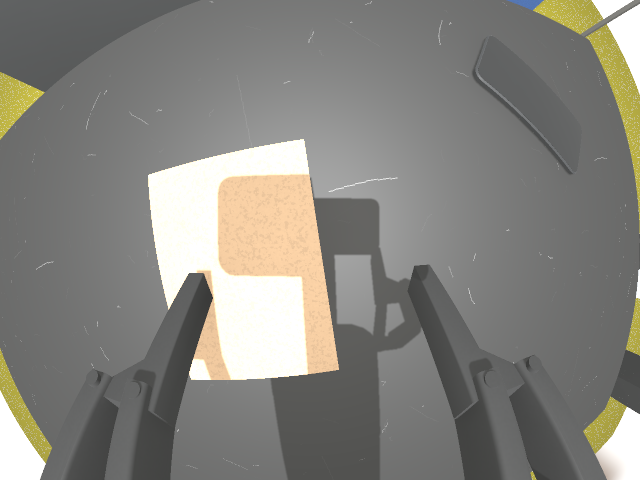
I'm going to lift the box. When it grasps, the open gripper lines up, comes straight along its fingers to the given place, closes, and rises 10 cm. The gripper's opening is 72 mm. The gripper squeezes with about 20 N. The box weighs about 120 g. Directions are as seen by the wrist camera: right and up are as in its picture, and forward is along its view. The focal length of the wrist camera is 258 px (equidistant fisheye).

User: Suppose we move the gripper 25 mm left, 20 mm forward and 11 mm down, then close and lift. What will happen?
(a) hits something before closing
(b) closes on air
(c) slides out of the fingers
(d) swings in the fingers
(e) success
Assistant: e

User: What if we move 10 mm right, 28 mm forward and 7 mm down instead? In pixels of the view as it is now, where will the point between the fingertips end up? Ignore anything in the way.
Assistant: (334, 290)

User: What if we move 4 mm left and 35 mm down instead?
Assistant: (298, 375)

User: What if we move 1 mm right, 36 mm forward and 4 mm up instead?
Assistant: (315, 262)

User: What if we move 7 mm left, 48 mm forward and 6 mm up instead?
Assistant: (299, 258)

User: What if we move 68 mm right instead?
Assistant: (485, 278)

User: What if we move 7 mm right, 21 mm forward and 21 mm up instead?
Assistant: (327, 225)

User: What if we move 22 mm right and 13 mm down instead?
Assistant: (371, 320)

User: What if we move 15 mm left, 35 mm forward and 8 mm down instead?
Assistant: (279, 287)
